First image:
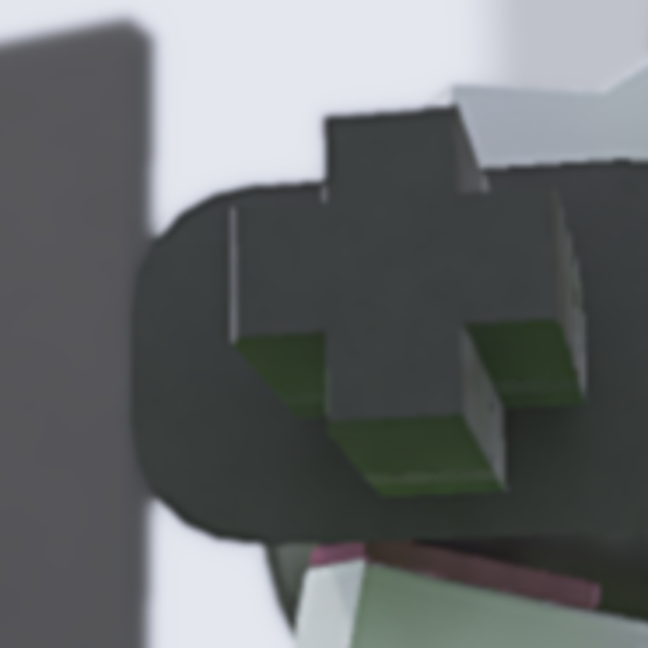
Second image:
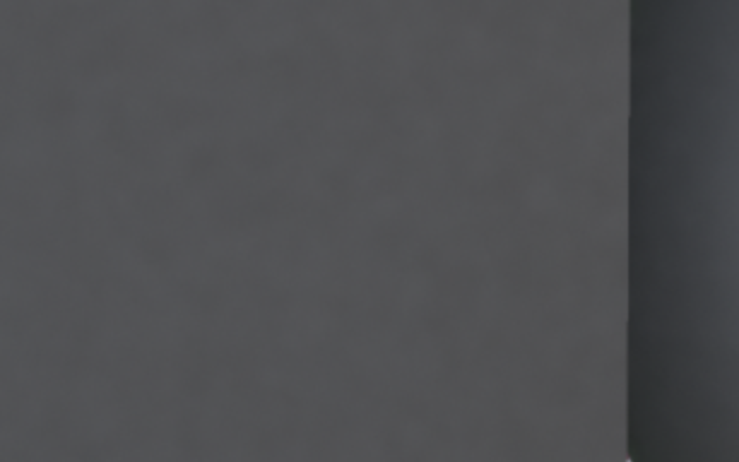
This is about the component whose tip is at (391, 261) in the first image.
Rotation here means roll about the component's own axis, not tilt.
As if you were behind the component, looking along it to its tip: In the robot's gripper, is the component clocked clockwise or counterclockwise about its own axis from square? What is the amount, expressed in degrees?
Clockwise, 12°
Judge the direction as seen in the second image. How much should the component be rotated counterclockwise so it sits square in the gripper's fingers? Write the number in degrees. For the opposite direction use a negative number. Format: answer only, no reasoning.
12
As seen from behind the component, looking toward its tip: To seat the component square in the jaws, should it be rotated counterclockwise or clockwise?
Counterclockwise
